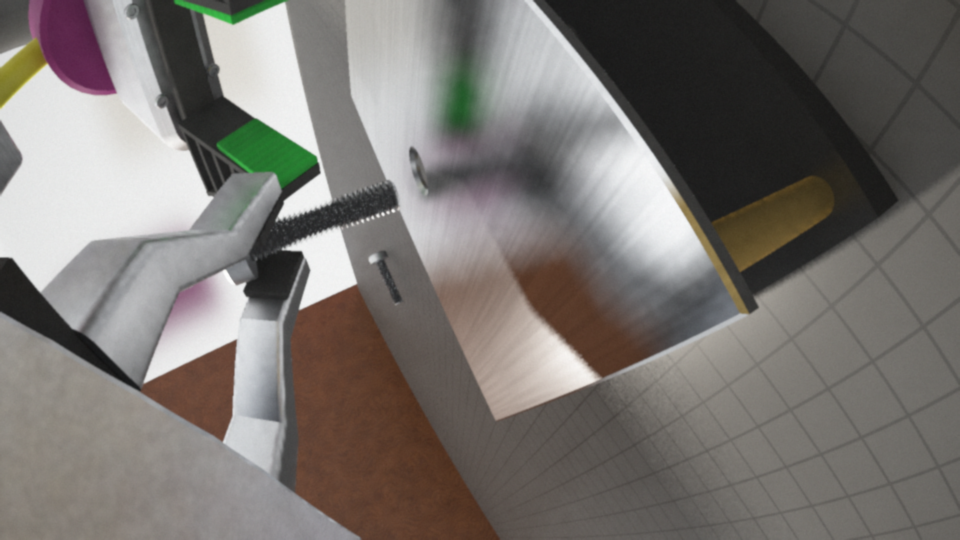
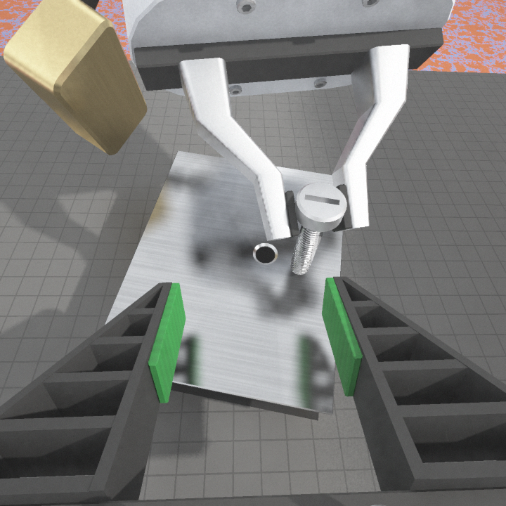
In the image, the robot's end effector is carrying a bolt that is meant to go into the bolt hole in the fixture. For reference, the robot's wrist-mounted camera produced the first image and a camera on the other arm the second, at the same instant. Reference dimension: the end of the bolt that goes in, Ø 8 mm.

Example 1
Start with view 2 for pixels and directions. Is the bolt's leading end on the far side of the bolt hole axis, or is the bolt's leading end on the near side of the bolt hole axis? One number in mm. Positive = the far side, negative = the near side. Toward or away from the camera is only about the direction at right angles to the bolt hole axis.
-4
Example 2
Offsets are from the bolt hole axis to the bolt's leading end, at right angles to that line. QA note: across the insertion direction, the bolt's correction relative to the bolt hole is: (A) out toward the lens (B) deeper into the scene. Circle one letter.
B
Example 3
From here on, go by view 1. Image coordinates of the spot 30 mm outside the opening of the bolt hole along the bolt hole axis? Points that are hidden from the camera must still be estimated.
[277, 217]
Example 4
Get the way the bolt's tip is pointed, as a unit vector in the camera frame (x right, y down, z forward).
[0.89, -0.34, 0.30]
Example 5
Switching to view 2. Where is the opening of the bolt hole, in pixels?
[265, 253]
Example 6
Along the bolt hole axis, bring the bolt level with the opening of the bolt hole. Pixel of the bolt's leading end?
[298, 269]
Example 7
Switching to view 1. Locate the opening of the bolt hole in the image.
[418, 170]
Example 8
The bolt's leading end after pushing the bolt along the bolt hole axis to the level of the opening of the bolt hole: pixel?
[407, 190]
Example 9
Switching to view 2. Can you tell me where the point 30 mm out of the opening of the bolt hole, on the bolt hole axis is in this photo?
[270, 211]
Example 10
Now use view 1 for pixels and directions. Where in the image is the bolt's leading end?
[395, 194]
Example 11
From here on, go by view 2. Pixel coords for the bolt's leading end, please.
[299, 266]
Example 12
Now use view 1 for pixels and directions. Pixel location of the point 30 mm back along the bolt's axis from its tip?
[274, 236]
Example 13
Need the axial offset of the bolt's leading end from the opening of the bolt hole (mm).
3 mm
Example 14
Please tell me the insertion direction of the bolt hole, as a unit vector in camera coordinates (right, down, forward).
[0.89, -0.34, 0.30]
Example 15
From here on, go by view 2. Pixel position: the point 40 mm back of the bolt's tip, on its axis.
[320, 205]
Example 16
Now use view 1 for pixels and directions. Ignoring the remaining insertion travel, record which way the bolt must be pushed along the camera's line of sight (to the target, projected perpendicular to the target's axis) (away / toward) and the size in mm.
Toward, 15 mm
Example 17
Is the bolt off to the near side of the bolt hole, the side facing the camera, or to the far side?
far
